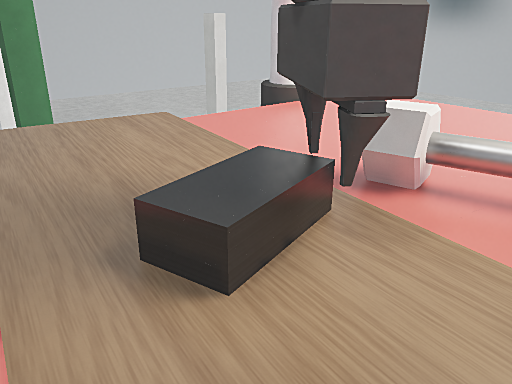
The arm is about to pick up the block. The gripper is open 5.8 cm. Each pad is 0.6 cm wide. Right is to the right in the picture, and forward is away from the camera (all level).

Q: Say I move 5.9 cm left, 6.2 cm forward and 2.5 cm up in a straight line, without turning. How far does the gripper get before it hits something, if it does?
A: All the way
